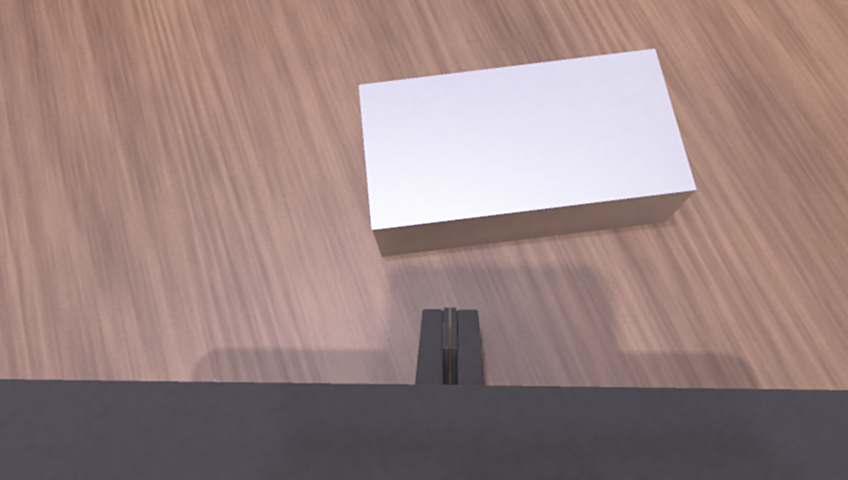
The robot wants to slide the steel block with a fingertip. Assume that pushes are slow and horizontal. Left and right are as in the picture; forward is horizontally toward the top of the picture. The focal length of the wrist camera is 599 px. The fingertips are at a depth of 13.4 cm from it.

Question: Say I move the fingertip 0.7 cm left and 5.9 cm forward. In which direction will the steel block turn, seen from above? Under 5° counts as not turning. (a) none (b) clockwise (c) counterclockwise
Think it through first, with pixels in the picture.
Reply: The push goes from [450, 331] to [418, 103].
In the picture, it goes mostly up.
The center of mass is at [515, 155].
The push's line passes left of the center of mass.
Pushing up, left of the center of mass, turns it clockwise.
Answer: b
